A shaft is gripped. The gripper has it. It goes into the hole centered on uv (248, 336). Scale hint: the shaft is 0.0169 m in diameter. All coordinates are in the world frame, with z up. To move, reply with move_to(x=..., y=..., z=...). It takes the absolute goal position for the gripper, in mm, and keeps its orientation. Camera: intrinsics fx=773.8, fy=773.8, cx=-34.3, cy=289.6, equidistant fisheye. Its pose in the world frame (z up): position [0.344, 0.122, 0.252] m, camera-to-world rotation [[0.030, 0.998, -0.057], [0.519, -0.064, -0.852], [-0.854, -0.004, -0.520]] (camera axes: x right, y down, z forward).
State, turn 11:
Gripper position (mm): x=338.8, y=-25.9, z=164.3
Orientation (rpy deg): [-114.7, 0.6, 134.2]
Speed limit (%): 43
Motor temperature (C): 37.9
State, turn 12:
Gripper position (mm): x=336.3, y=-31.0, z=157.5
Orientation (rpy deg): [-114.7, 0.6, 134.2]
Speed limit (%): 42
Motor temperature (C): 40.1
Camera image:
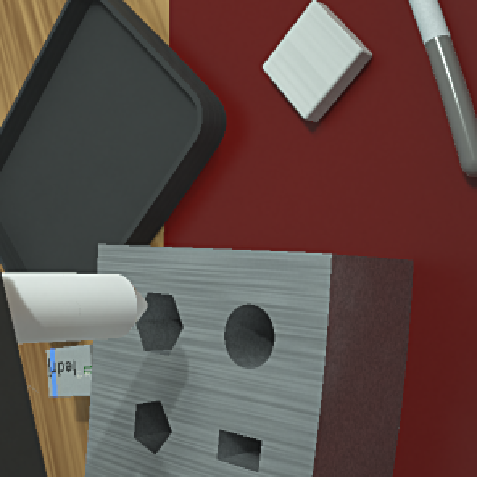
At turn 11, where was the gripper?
x=338.8, y=-25.9, z=164.3
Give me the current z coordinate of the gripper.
157.5 mm
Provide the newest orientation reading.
[-114.7, 0.6, 134.2]
